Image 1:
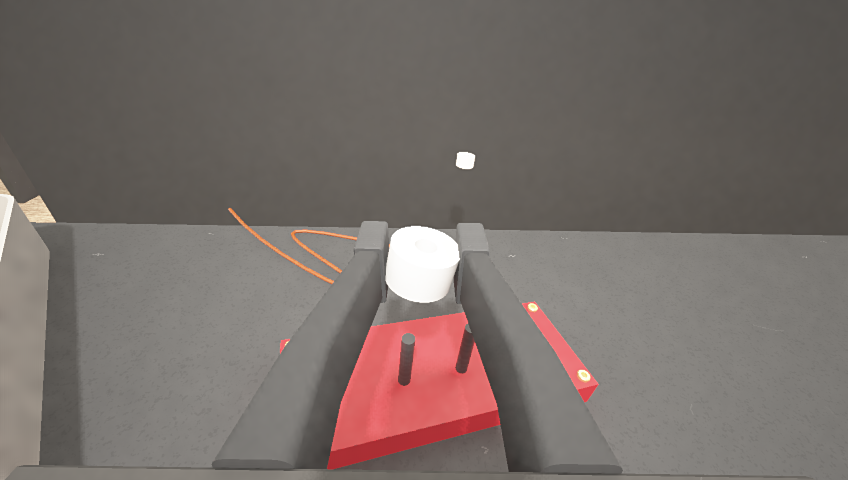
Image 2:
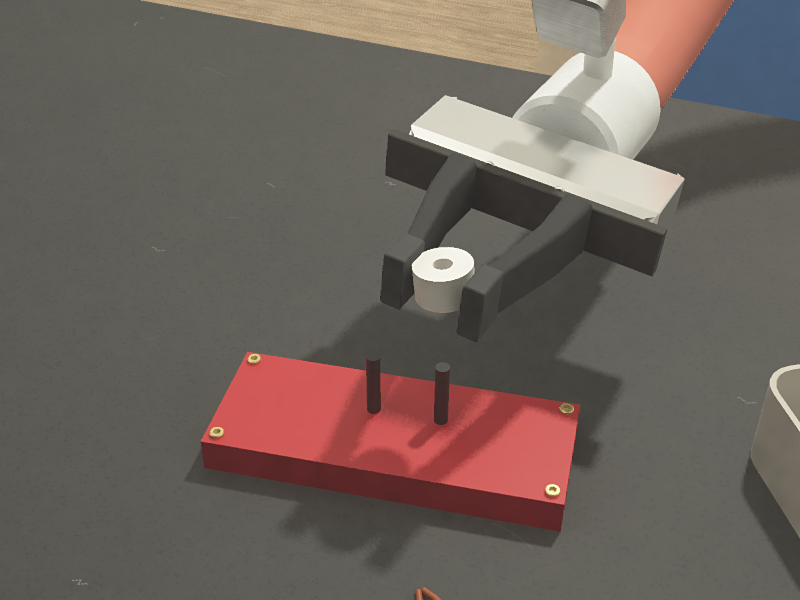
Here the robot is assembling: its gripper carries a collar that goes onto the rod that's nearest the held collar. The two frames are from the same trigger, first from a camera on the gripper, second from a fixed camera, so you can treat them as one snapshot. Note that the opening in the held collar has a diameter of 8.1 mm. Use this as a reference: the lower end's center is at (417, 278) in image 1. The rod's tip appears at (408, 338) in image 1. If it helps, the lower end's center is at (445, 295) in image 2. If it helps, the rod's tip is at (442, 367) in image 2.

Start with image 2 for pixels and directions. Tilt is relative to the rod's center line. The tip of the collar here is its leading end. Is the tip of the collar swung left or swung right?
It's swung right.

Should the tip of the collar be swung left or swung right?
It should be swung left.

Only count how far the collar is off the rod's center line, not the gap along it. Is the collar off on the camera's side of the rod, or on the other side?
the other side

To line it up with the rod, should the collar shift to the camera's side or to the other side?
the camera's side
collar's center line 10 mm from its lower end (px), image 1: (423, 257)
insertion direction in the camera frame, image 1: [-0.09, 0.83, 0.55]
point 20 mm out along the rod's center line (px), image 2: (444, 330)
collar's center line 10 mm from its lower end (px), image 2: (443, 274)
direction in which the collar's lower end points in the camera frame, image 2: [0.10, 0.82, 0.57]
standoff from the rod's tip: 36.2 mm
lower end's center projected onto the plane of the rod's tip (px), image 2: (443, 363)
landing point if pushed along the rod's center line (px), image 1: (410, 342)

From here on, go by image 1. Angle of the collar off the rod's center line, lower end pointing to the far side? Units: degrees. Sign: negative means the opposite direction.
-1

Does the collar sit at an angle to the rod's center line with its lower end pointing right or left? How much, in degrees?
6° left

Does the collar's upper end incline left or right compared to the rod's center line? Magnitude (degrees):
6° right
